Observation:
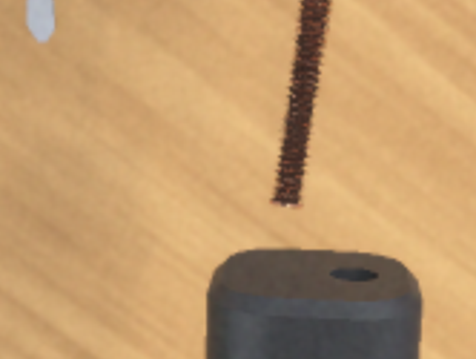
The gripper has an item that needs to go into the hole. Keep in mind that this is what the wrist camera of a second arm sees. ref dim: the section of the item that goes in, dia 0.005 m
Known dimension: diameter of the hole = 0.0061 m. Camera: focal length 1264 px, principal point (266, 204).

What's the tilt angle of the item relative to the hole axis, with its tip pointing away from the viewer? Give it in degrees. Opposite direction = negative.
-9
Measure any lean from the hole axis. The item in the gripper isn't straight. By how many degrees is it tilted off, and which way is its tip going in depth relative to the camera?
9°, tip toward the camera
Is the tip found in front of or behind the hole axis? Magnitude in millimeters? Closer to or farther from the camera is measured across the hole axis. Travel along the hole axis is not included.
Behind, 15 mm
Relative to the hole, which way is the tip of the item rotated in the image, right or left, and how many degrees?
Left, 6 degrees
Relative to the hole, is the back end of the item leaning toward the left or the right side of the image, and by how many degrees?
Toward the right side, 6 degrees
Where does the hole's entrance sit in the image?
(354, 274)
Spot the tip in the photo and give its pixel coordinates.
(286, 205)
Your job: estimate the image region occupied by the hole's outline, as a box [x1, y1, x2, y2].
[329, 268, 378, 281]
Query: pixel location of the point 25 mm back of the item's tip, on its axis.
(313, 22)
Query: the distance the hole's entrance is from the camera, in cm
15.9 cm
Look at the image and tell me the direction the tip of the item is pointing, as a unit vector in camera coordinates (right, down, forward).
[-0.15, 0.99, 0.06]
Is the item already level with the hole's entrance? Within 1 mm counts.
No
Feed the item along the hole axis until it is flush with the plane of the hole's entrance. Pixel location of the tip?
(284, 242)
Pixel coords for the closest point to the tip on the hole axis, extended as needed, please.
(356, 234)
